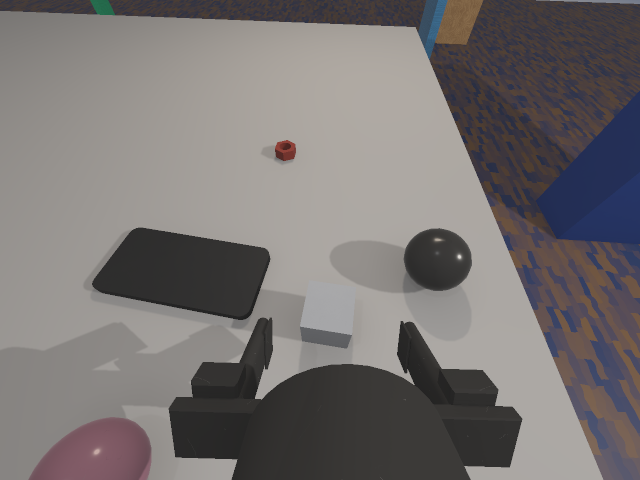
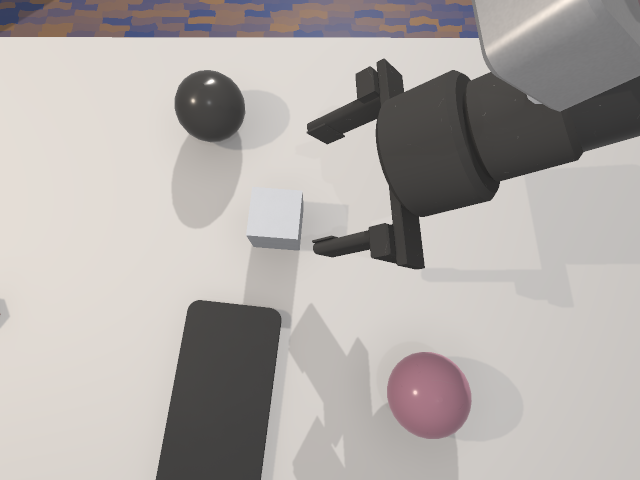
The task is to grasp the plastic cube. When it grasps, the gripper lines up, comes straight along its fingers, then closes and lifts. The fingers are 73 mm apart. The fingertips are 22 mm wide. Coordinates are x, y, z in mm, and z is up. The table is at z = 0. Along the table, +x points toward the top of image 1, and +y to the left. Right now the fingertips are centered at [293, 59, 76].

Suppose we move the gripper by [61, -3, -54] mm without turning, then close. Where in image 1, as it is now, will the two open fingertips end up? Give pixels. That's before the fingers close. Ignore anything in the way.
[290, 281] and [374, 283]

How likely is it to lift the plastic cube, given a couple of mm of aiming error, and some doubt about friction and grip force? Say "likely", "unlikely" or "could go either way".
likely
